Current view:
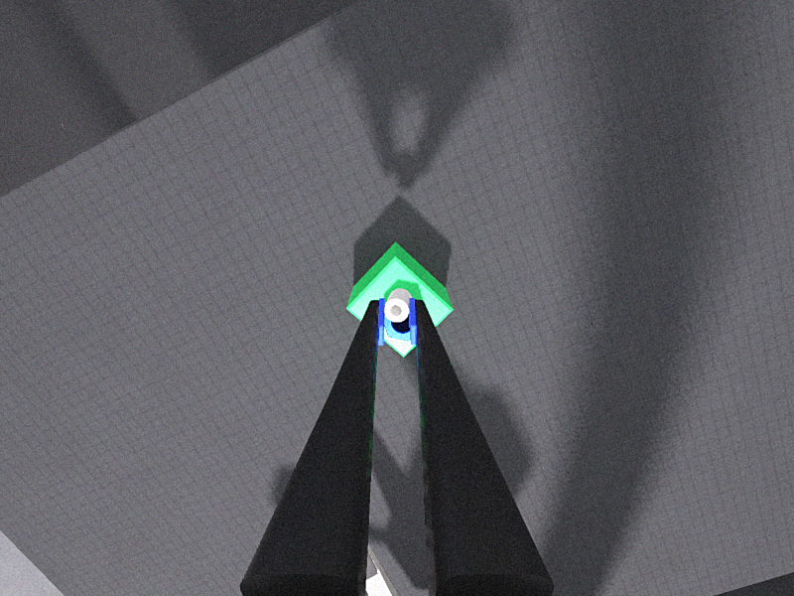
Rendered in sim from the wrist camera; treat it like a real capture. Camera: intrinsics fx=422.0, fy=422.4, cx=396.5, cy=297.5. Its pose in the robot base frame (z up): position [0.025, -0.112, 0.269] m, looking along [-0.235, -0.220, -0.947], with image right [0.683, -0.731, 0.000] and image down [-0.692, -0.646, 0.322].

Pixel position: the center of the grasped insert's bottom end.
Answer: [400, 299]

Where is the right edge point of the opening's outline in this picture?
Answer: [413, 322]

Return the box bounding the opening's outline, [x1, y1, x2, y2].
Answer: [392, 312, 413, 332]

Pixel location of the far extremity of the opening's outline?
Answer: [403, 332]

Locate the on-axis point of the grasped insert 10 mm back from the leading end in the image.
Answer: [397, 306]

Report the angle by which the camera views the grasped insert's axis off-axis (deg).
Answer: 20°

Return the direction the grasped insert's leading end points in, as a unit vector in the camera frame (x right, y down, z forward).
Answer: [0.14, -0.32, 0.94]

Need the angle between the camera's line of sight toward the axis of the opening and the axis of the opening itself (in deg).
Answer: 22°

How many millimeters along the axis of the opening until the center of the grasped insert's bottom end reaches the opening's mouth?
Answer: 14.2 mm

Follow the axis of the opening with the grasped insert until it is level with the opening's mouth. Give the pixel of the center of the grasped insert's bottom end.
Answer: [400, 290]

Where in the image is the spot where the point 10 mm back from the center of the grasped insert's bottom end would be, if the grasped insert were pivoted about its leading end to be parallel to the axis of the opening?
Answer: [400, 307]

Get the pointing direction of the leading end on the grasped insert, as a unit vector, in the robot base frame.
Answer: [0.09, -0.10, -0.99]

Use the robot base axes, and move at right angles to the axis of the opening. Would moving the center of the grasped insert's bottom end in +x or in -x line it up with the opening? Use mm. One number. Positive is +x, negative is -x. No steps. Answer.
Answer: -11.7

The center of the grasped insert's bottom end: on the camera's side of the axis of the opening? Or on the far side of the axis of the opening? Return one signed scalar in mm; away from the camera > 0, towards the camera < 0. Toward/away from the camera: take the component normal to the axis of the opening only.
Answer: -17.4

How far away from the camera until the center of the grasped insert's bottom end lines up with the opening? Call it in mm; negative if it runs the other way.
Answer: 17.4

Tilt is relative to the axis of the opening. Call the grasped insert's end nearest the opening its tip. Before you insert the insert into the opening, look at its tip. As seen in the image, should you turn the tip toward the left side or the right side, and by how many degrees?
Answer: The left side, 8 degrees

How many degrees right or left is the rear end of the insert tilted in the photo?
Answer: 8° left.
